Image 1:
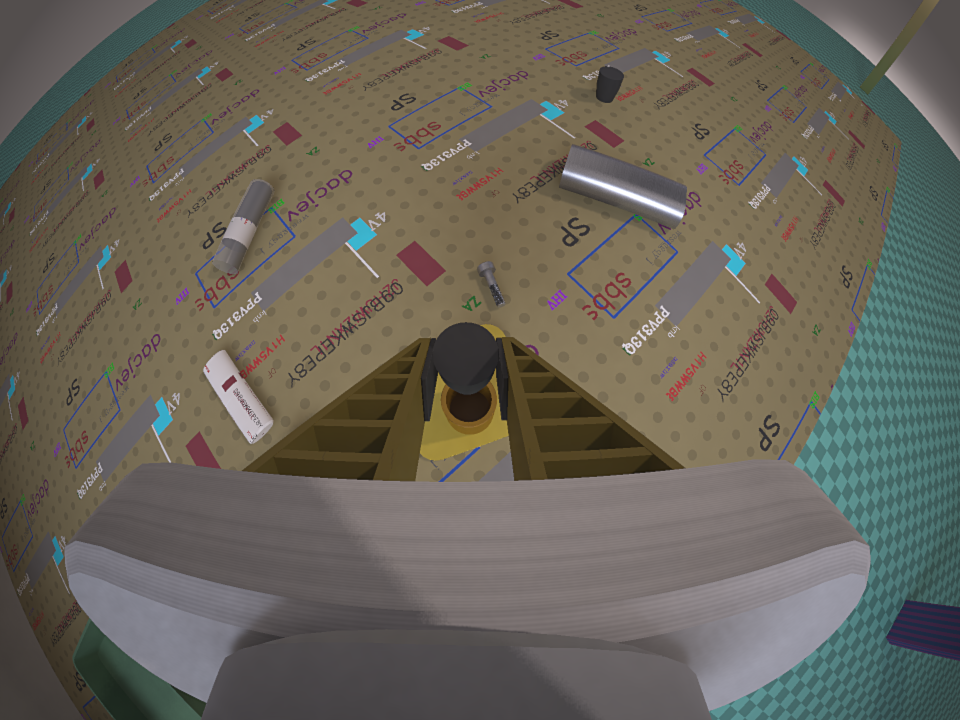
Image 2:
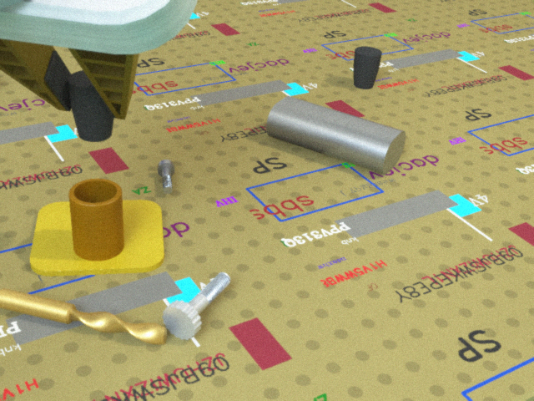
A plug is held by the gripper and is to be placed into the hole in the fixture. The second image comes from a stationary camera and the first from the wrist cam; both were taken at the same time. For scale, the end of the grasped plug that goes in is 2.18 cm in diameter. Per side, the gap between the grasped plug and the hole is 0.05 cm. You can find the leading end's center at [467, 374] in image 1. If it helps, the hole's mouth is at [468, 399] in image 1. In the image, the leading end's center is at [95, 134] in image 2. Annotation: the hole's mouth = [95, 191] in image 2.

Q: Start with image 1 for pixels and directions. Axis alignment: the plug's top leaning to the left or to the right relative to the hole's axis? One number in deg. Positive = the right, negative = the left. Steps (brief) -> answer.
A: Leading end at [467, 374]
30 mm back along its center line: [465, 354]
If it were straight, that would be at [465, 354]
The difference has a component of 0.0 px to the right
At about 2.87 px/mm, that's 0.0 / 2.87 = 0.0 mm
Its top leans asin(0.0 / 30) = 0° that way
Final answer: 0
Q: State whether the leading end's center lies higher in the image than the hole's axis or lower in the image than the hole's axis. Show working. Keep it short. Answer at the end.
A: Leading end at [467, 374], hole at [468, 399]
Gap along the axis ≈ 32.0 mm
Pushed straight in, it lands at [468, 390]
Its miss has a component of 9.0 px toward the top of the picture
Scale that way ≈ 1.99 px/mm
Offset = 9.0 / 1.99 = 4.5 mm
Final answer: higher
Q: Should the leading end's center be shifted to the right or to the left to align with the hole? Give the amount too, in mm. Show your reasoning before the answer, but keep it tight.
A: Leading end at [467, 374], hole at [468, 399]
Gap along the axis ≈ 32.0 mm
Pushed straight in, it lands at [468, 390]
Its miss has a component of 0.2 px to the left
Scale that way ≈ 2.03 px/mm
Offset = 0.2 / 2.03 = 0.1 mm
Final answer: 0.1 mm right
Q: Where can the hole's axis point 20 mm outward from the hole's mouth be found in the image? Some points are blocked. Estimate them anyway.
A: [468, 391]
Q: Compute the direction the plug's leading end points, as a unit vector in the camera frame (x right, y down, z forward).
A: [-0.01, 0.28, 0.96]
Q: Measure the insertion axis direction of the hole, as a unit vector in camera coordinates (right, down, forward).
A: [-0.01, 0.28, 0.96]
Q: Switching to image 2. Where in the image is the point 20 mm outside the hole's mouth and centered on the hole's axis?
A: [93, 158]
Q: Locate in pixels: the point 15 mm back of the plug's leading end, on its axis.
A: [93, 108]
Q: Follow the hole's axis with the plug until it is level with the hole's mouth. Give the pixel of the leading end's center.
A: [98, 187]
